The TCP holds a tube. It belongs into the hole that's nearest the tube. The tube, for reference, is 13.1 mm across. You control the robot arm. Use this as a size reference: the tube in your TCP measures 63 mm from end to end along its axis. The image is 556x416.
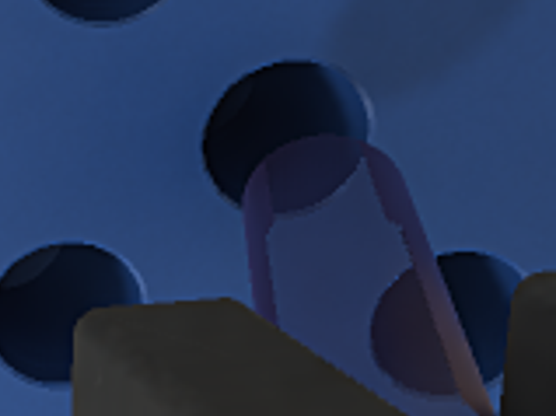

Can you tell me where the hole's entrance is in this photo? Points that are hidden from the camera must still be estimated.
[287, 139]
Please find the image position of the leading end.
[323, 201]
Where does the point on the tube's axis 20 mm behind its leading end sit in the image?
[343, 285]
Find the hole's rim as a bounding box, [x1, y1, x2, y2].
[204, 62, 370, 214]
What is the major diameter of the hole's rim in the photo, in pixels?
171
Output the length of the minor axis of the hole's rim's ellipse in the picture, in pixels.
146
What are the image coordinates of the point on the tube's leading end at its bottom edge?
[312, 262]
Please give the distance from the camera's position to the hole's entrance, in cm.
17.4 cm
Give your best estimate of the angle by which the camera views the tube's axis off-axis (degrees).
20
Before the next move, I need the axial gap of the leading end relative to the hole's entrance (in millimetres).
8.5
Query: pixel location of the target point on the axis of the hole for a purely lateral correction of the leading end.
[325, 163]
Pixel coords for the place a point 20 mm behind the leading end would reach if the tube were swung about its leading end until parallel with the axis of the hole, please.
[430, 275]
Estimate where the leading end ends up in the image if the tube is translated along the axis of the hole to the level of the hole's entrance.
[285, 175]
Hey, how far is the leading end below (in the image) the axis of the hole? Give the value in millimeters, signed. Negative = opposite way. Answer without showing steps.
3.5
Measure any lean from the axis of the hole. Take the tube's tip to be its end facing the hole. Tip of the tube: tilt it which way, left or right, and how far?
17° to the left
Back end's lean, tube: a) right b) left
b
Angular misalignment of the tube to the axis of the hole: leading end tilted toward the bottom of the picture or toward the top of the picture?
Up
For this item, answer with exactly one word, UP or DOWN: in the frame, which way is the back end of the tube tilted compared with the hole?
DOWN
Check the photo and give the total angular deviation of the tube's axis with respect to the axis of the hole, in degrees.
17
